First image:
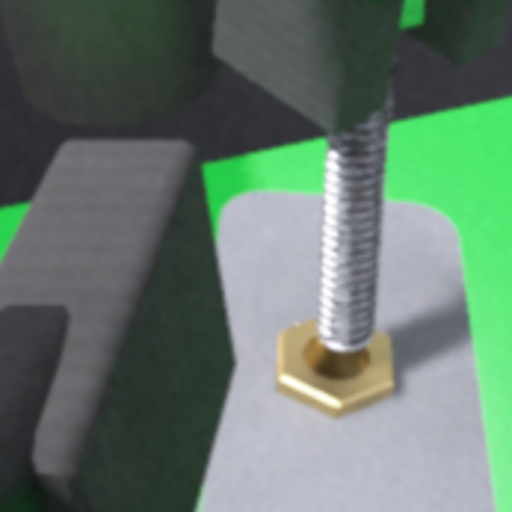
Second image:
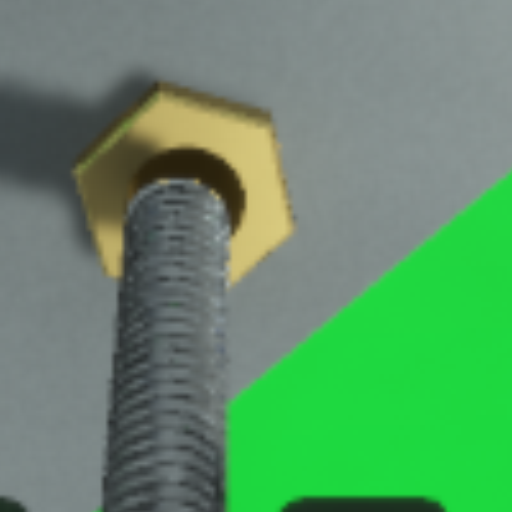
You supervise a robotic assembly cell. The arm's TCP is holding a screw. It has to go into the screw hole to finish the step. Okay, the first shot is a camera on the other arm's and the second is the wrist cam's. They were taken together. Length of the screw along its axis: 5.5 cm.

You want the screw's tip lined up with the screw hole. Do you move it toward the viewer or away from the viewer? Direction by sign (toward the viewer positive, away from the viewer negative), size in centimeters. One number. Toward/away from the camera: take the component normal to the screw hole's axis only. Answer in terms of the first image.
0.05
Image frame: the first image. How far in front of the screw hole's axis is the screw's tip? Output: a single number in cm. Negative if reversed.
-0.05
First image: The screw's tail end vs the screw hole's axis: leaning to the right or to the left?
left
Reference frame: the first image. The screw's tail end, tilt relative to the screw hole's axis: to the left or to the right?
left
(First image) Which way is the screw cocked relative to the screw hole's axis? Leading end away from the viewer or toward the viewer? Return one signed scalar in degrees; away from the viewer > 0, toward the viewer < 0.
-6
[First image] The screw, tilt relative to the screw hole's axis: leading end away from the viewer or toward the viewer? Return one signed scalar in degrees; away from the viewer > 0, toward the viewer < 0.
-6
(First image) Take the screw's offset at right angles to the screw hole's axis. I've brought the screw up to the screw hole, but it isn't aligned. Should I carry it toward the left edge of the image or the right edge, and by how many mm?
The left edge, 0.6 mm
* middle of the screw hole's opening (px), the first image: [336, 355]
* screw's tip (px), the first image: [345, 334]
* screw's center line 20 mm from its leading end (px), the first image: [353, 212]
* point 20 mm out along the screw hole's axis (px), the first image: [357, 249]
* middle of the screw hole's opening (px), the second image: [185, 203]
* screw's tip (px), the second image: [177, 221]
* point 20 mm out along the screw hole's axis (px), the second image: [190, 321]
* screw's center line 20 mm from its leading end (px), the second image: [169, 383]
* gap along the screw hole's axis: 0.39 cm
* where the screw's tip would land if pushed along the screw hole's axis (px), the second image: [176, 200]
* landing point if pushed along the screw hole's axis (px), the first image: [341, 353]
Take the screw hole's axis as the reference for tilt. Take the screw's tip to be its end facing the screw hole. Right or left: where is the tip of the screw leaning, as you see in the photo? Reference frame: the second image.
right
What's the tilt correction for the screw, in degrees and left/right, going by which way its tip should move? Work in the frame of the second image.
2° left
